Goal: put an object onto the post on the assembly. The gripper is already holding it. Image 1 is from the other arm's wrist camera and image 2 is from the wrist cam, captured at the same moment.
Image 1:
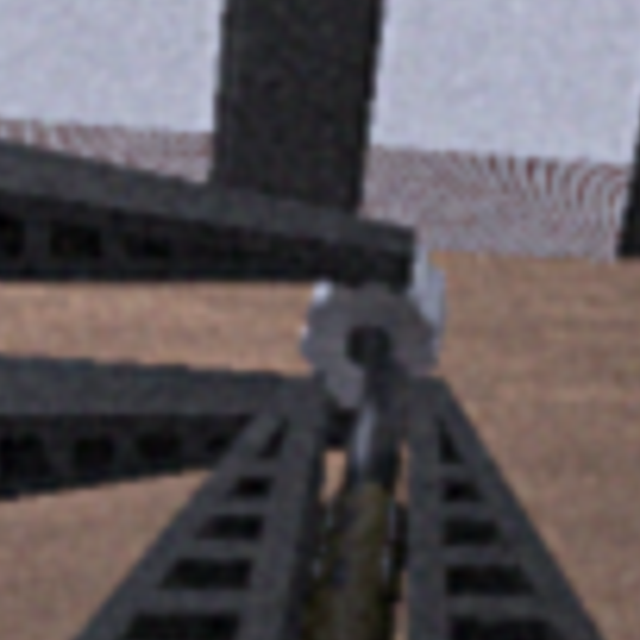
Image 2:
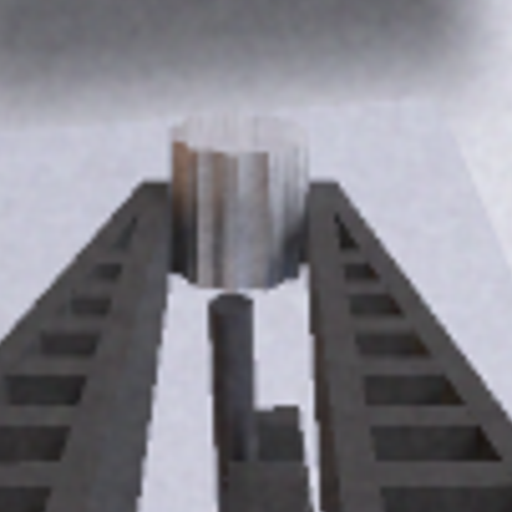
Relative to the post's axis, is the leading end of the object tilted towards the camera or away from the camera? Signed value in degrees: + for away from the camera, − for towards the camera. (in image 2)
-2

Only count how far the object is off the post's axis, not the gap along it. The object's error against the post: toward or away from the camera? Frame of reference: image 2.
Toward

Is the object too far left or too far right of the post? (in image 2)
right

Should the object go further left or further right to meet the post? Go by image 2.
left

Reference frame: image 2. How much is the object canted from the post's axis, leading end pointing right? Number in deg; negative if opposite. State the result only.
-2
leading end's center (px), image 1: (369, 347)
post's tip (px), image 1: (386, 379)
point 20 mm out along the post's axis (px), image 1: (396, 321)
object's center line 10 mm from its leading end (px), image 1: (378, 316)
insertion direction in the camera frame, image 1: [-0.04, 0.38, -0.92]
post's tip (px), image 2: (230, 303)
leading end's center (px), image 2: (237, 263)
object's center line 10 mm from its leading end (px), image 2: (238, 188)
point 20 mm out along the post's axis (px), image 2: (224, 159)
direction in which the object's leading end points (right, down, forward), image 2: [-0.02, 0.96, 0.29]
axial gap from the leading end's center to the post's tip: 6.9 mm
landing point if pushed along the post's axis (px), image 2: (239, 312)
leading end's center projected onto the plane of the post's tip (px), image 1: (365, 369)
